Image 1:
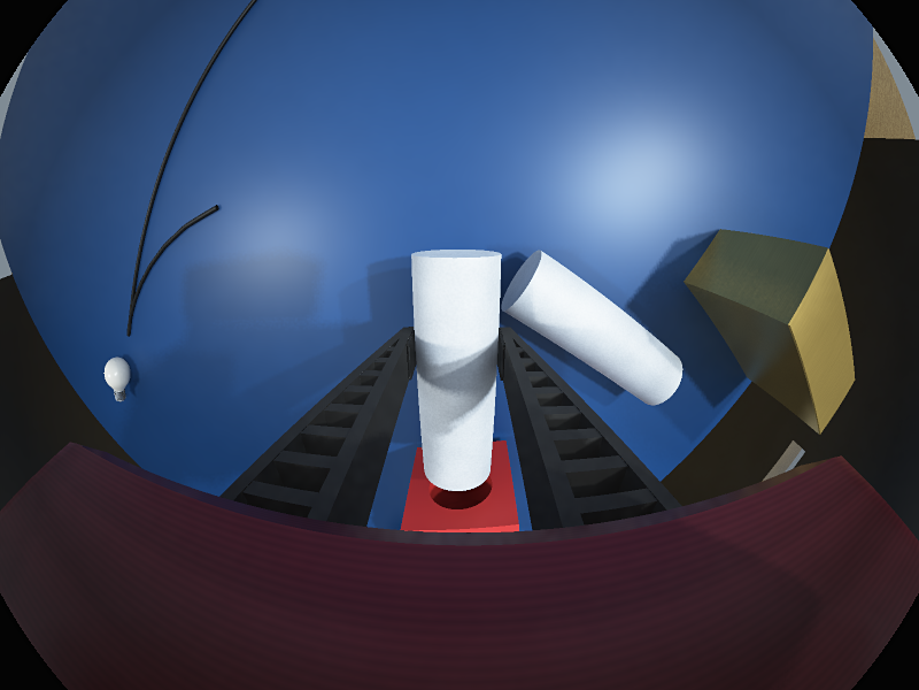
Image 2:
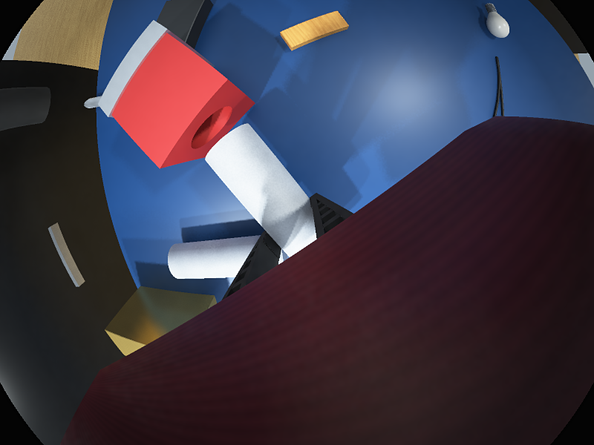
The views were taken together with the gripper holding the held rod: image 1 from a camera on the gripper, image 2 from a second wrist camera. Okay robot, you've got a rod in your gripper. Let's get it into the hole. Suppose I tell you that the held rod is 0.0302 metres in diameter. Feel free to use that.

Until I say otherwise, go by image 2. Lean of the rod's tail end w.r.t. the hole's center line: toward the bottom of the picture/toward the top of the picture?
down
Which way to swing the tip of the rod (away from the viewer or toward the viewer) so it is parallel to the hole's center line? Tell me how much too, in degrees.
1° away
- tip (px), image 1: (457, 467)
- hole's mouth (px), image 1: (460, 485)
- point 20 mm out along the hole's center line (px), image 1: (455, 454)
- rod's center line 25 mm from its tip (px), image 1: (457, 423)
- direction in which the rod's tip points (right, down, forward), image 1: [0.00, 0.93, 0.37]
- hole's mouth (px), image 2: (211, 127)
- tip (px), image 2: (227, 142)
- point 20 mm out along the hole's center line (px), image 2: (237, 151)
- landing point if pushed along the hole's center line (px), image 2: (211, 128)
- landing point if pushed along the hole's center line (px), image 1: (460, 485)
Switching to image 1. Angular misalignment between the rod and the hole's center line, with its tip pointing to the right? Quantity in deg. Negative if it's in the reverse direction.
-7
